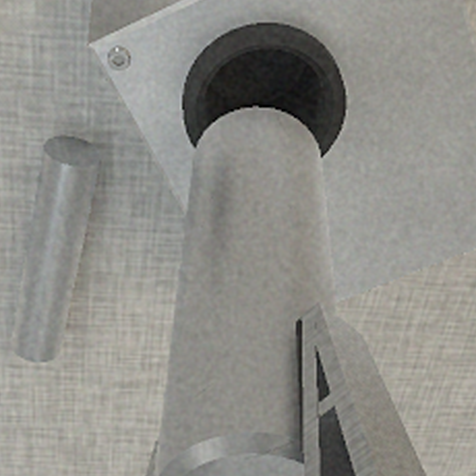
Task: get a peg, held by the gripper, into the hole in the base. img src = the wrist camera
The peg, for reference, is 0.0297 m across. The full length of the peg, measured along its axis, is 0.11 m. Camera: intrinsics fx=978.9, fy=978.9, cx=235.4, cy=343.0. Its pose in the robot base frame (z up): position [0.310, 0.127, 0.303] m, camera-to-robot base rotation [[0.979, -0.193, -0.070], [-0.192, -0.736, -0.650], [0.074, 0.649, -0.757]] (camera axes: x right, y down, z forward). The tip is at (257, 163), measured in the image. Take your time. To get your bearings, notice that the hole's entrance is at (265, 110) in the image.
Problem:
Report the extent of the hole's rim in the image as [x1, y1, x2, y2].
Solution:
[203, 52, 326, 164]
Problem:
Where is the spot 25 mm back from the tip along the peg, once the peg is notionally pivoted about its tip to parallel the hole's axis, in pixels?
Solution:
(267, 223)
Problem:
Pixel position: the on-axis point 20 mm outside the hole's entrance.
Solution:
(273, 152)
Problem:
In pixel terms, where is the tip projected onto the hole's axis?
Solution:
(272, 148)
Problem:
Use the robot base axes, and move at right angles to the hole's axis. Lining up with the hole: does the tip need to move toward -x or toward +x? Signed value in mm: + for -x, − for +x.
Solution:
-4.2
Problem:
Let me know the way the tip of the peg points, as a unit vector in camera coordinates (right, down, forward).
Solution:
[0.02, -0.61, 0.79]
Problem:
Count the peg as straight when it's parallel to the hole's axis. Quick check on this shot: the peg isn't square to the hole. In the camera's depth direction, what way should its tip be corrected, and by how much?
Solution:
Toward the camera, 4°
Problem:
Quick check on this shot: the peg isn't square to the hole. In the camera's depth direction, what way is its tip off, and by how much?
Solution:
Away from the camera, 4°
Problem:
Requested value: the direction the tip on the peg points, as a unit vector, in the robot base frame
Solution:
[0.08, -0.07, -0.99]
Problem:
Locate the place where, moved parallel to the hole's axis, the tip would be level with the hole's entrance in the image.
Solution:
(250, 125)
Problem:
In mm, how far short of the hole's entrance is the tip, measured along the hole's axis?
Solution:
18.5 mm
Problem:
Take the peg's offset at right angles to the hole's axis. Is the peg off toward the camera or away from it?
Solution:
away
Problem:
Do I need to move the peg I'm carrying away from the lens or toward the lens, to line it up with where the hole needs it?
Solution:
I need to move it toward the lens.
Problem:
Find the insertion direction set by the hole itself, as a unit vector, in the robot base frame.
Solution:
[0.00, 0.00, -1.00]
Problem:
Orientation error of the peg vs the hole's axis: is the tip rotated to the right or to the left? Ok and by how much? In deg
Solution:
5 degrees right
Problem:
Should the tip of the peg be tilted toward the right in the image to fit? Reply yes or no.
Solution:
no
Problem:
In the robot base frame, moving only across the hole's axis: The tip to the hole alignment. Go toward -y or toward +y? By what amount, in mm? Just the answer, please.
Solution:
2.9 mm +y
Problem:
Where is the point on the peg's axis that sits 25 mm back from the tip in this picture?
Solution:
(256, 218)
